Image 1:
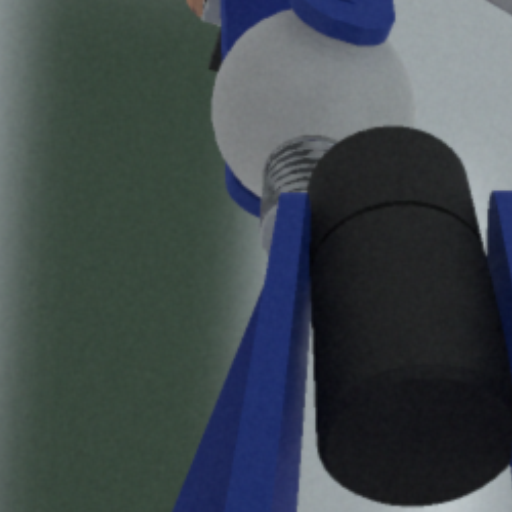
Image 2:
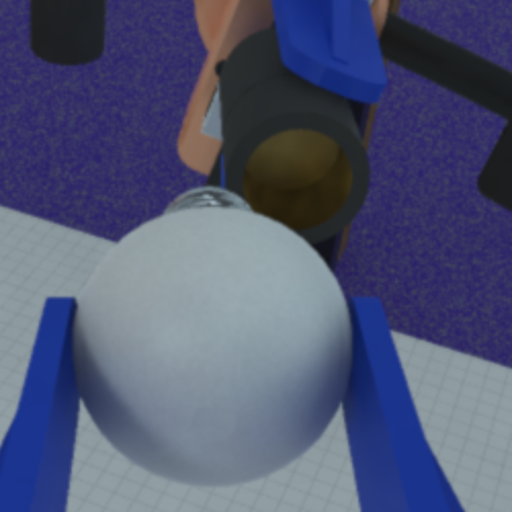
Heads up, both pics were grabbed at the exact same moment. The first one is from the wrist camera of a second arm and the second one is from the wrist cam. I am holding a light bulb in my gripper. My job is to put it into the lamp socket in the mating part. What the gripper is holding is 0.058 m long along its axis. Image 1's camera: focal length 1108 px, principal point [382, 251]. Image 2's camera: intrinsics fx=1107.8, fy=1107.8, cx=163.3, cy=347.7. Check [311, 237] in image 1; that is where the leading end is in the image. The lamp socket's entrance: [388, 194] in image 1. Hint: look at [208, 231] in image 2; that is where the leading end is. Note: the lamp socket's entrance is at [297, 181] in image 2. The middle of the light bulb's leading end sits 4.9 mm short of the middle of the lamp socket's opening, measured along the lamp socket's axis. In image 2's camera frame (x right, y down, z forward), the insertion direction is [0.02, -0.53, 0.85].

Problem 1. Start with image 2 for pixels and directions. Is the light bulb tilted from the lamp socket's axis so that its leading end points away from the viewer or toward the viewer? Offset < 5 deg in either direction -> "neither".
neither

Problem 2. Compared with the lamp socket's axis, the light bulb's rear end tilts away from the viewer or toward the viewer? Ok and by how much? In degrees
3 deg toward

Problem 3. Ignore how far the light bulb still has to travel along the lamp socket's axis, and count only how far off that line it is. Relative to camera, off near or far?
Far

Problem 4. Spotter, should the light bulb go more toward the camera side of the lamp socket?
Yes
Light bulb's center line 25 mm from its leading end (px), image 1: [313, 151]
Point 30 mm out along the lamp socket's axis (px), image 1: [373, 91]
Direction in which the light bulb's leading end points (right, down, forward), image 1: [0.04, 0.61, -0.79]
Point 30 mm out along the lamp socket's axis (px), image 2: [313, 265]
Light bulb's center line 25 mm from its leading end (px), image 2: [210, 300]
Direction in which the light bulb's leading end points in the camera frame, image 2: [0.02, -0.49, 0.87]
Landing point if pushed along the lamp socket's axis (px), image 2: [208, 219]
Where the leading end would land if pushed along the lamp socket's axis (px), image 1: [312, 257]
